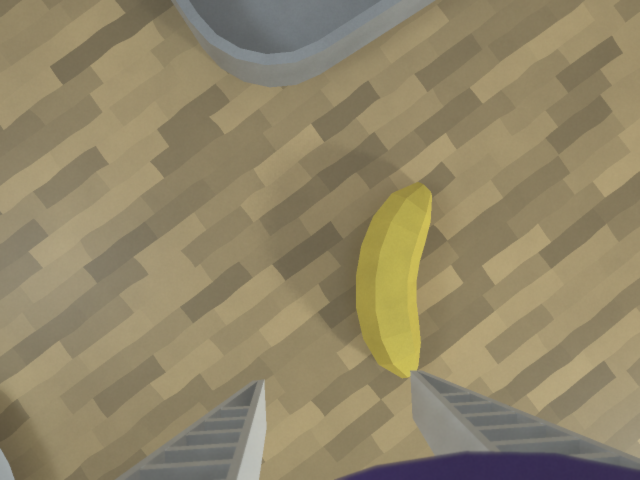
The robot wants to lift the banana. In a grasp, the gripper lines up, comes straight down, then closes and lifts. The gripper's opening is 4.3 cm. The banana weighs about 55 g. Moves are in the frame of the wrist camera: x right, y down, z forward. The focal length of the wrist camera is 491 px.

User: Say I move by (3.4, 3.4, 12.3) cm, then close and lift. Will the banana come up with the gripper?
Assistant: No.
